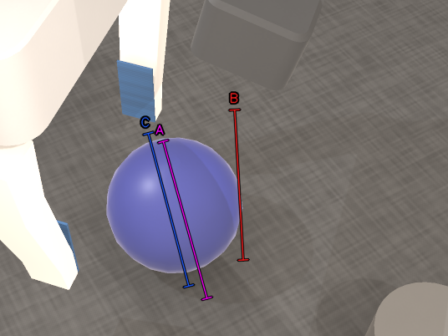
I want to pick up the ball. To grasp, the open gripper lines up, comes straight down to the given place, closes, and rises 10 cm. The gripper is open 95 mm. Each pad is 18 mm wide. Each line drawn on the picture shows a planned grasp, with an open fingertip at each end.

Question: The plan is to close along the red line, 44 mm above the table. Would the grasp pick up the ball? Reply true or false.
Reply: false
